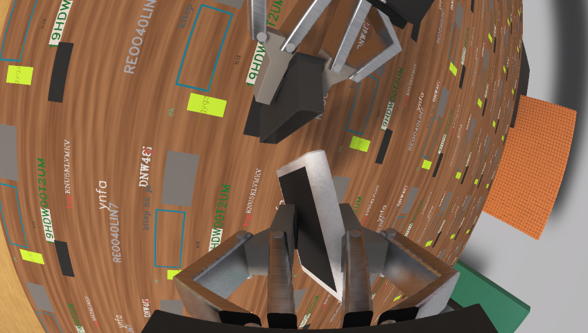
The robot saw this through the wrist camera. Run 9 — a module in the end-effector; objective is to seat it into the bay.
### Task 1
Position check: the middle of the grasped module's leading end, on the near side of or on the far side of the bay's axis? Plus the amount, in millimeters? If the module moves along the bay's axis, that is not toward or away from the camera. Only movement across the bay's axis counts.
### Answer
near side, 6.4 mm
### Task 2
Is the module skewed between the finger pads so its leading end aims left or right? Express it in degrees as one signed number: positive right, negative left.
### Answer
-14
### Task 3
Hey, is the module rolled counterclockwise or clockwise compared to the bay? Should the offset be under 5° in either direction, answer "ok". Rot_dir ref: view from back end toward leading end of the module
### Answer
counterclockwise
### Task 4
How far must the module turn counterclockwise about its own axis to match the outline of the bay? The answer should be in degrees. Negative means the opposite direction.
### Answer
-7
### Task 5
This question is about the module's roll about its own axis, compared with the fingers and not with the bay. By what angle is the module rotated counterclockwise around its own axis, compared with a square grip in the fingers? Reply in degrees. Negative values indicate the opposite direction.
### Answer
-20
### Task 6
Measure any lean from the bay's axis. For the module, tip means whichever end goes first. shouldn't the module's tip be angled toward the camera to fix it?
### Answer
no
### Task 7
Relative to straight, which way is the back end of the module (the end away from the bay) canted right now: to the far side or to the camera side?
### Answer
Far side
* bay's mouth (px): (285, 130)
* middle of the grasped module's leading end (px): (295, 161)
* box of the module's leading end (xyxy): [277, 149, 320, 169]
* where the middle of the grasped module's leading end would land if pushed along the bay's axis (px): (295, 126)
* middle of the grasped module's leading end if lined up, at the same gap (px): (285, 163)
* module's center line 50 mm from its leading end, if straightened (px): (295, 256)
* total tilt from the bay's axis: 15°
